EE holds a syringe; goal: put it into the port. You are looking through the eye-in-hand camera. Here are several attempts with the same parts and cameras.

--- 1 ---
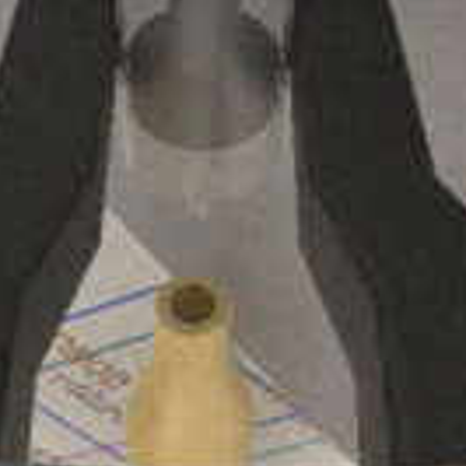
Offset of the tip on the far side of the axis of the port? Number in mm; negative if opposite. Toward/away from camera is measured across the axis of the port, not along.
-3
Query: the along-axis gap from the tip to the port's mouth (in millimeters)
27

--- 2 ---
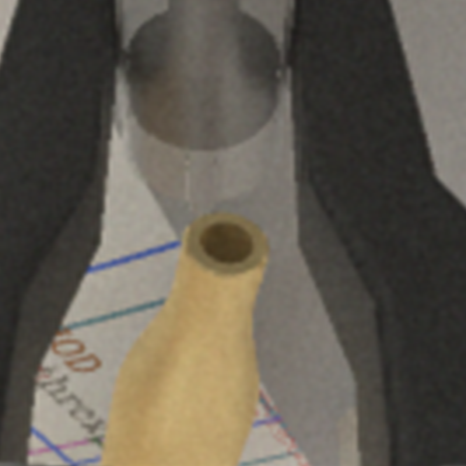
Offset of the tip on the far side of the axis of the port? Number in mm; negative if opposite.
0
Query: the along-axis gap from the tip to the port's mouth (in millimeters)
5

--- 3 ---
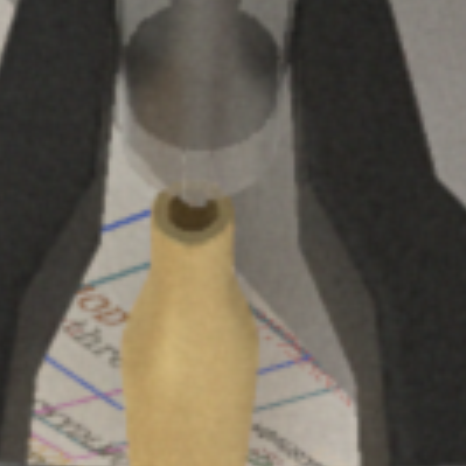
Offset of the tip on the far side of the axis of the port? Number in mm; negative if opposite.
-3
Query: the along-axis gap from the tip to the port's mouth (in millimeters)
7

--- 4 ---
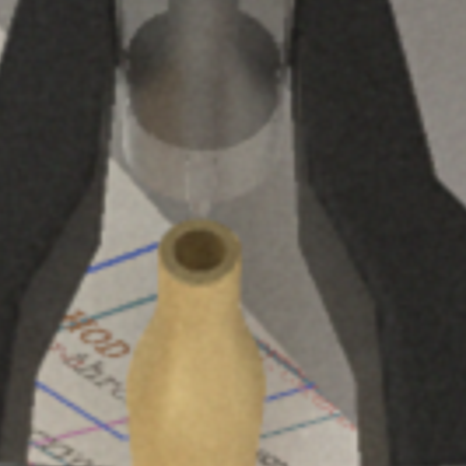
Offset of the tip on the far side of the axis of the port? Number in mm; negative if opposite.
0
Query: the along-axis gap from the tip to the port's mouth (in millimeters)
9

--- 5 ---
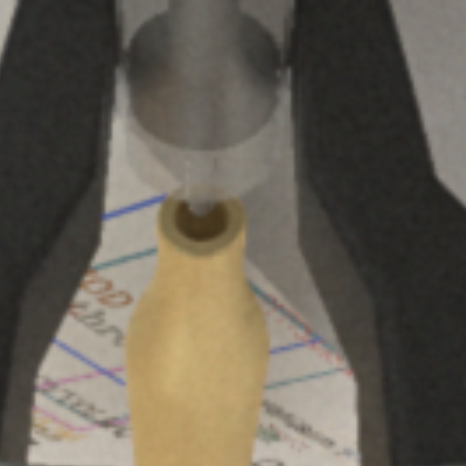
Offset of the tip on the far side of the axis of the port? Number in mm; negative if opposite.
+2
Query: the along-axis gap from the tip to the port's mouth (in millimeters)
0

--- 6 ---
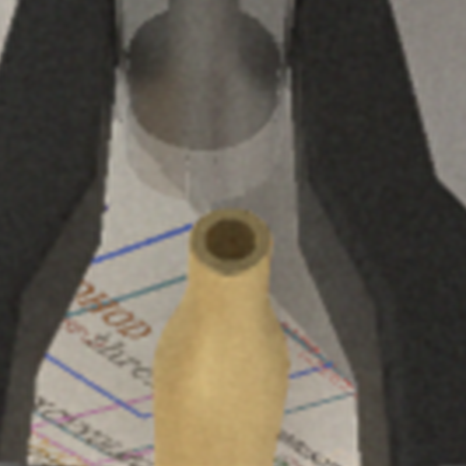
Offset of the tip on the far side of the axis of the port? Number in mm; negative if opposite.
-2
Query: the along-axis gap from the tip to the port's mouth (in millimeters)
10

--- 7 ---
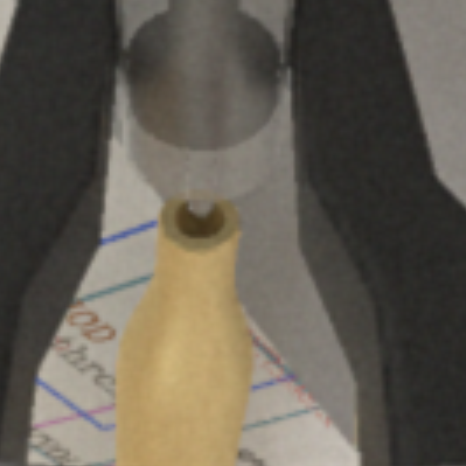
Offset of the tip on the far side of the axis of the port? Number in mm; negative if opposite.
-6
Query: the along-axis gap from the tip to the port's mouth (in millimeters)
10

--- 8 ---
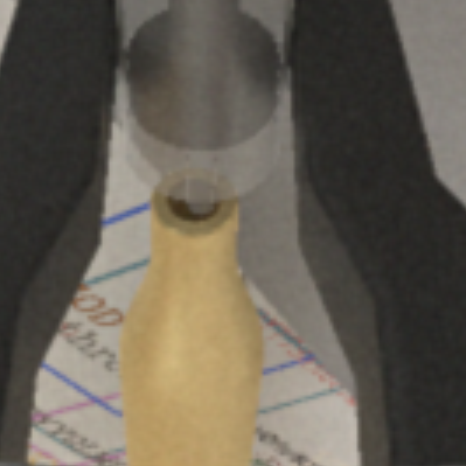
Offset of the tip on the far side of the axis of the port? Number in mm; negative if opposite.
-1
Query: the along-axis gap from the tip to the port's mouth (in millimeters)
0
